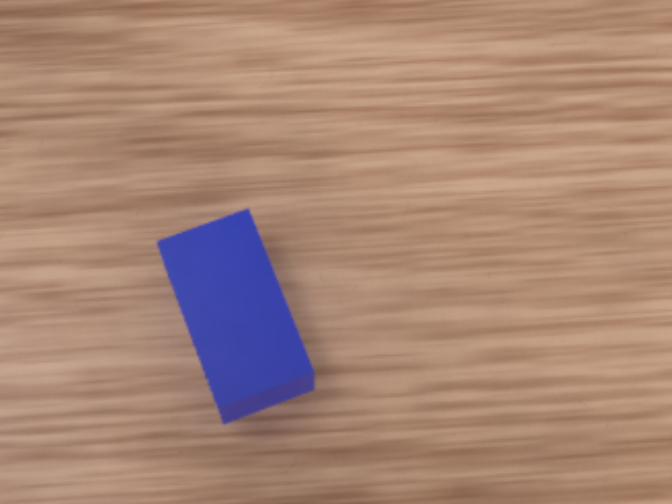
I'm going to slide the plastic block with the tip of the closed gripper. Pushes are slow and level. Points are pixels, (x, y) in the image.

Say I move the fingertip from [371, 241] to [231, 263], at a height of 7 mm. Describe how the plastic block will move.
It slides, and turns counterclockwise by about 25° (seen from above).

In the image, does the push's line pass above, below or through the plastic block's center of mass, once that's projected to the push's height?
Above it
